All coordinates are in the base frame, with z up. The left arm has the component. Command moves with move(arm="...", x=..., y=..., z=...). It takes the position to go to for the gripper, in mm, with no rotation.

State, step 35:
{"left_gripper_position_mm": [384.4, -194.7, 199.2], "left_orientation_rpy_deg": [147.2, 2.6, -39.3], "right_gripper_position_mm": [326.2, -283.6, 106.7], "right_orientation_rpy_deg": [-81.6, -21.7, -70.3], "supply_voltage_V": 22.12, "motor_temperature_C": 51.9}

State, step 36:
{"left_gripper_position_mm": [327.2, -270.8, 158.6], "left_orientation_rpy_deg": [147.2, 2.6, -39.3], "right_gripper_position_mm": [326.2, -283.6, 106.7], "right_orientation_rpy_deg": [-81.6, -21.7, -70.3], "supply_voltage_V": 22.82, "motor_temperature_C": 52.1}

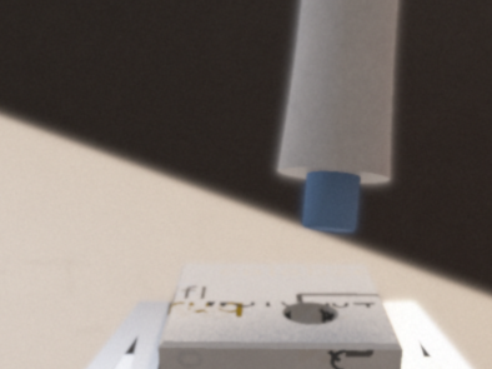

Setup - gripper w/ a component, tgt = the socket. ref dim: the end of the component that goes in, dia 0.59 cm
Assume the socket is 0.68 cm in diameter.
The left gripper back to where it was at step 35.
move(arm="left", x=384.4, y=-194.7, z=199.2)
